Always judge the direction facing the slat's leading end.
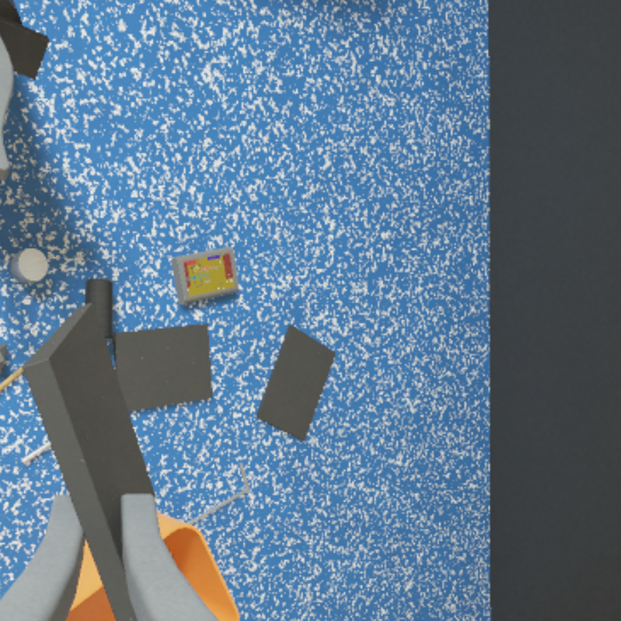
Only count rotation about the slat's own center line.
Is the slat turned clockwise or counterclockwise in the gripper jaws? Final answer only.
Clockwise
